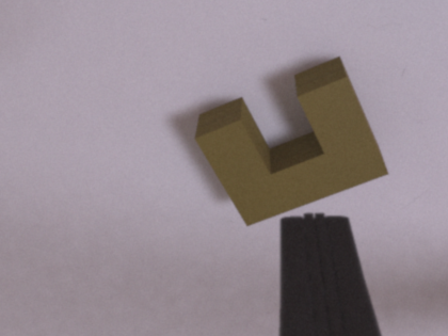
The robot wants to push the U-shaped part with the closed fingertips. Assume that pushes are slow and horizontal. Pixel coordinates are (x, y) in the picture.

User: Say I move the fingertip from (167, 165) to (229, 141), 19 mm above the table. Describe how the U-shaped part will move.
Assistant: It slides, and turns clockwise by about 10° (seen from above).
